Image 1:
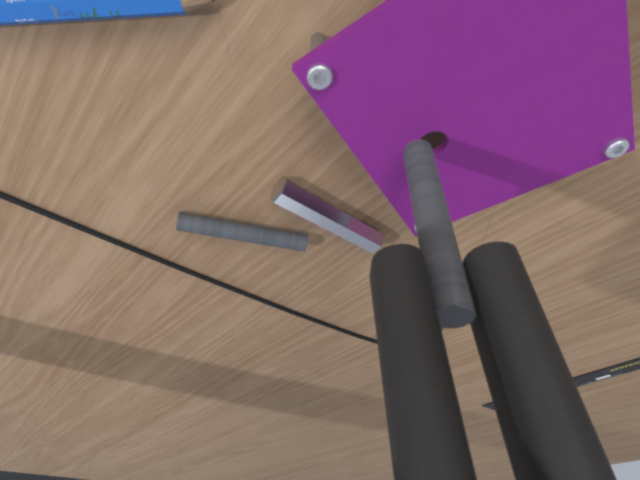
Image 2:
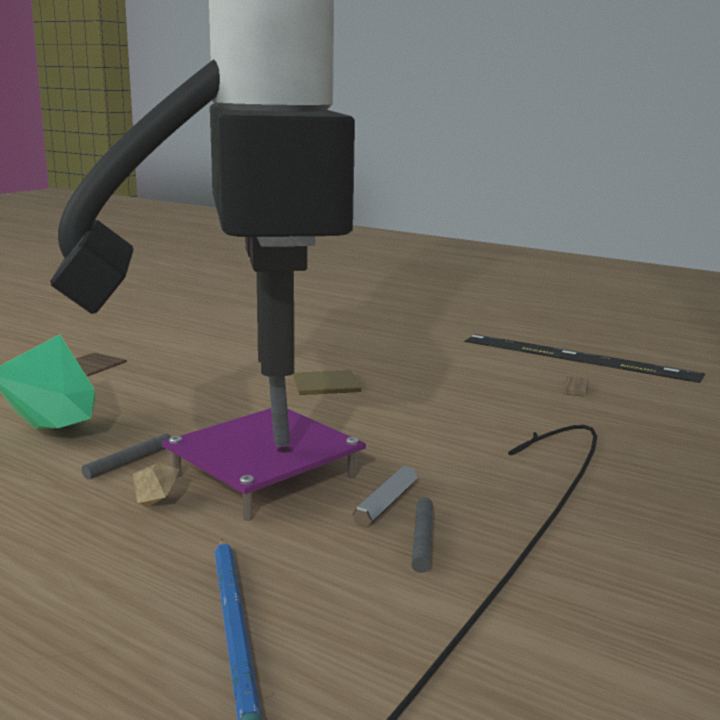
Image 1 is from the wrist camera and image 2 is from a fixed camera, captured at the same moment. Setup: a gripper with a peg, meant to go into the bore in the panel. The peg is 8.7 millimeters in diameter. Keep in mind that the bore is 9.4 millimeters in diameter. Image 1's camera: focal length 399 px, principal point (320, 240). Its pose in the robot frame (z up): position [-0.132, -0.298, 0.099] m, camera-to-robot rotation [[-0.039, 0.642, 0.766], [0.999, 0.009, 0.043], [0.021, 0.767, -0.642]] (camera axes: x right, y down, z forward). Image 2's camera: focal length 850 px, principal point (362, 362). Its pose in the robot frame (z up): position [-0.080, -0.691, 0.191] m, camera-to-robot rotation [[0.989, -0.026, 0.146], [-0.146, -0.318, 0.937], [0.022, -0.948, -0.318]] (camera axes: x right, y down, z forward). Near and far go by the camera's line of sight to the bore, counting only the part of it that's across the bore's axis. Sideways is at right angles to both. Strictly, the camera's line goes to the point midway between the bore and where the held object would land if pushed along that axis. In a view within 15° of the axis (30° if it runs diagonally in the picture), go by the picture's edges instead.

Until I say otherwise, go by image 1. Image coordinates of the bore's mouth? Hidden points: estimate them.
(433, 144)
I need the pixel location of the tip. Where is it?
(417, 152)
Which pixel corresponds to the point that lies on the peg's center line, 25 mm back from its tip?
(429, 205)
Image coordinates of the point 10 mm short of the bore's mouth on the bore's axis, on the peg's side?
(439, 164)
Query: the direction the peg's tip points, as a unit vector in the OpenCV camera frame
[0.05, -0.72, 0.70]
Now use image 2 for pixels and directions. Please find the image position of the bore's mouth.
(285, 449)
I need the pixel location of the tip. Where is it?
(282, 442)
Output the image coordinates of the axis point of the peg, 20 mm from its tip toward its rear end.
(279, 410)
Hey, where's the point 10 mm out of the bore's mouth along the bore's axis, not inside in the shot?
(285, 433)
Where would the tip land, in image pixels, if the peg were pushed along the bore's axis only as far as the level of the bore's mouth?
(282, 454)
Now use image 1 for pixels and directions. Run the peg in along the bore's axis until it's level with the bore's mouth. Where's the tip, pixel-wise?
(413, 137)
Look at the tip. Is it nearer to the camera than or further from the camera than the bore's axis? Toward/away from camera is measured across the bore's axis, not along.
Nearer
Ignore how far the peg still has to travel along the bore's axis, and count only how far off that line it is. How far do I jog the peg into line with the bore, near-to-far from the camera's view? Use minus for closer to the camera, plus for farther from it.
+5 mm
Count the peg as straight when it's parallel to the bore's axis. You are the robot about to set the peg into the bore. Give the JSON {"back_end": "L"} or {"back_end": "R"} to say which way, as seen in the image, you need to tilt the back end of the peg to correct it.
{"back_end": "R"}
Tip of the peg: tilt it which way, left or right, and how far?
2° to the left
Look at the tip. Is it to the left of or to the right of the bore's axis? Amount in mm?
5 mm left
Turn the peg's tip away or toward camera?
toward
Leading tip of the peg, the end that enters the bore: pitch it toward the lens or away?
Toward the lens
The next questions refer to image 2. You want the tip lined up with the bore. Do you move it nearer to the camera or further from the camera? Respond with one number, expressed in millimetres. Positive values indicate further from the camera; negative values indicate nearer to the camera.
7
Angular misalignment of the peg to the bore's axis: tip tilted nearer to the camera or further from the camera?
Further
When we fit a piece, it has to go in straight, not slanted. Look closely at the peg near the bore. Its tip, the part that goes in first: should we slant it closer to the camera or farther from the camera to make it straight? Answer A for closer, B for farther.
A
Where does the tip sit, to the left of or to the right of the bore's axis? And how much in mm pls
2 mm left
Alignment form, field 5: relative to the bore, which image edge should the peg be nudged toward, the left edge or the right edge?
Right edge
